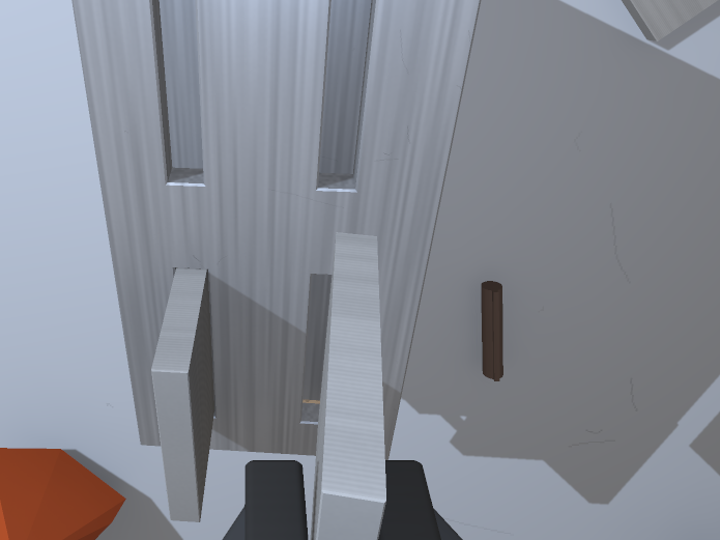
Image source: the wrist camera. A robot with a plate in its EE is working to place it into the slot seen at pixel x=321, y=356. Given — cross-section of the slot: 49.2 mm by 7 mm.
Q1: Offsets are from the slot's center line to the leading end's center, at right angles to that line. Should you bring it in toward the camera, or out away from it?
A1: Out away from it
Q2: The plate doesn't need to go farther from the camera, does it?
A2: Yes, it does.
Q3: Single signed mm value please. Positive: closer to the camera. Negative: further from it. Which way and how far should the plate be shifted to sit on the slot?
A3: -25.1
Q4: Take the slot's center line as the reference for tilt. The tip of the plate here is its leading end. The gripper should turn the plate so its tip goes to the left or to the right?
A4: So the tip goes to the left.
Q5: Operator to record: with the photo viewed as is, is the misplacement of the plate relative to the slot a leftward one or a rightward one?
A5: Rightward
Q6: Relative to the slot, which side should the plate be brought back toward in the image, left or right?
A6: Left
